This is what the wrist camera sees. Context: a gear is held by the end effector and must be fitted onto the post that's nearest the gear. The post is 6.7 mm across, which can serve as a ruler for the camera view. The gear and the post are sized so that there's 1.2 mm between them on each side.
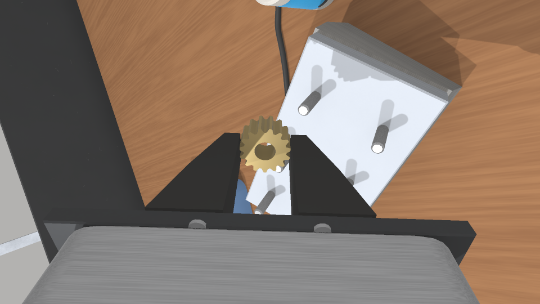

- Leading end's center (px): (265, 137)
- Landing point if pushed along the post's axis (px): (294, 107)

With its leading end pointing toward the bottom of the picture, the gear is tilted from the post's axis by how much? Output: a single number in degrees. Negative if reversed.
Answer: -3.6

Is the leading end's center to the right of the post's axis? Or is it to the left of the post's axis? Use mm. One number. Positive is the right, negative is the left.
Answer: -5

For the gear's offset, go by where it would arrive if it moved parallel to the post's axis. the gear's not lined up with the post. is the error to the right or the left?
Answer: to the left
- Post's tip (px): (303, 110)
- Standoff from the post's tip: 38 mm

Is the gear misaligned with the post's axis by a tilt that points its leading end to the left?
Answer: Yes
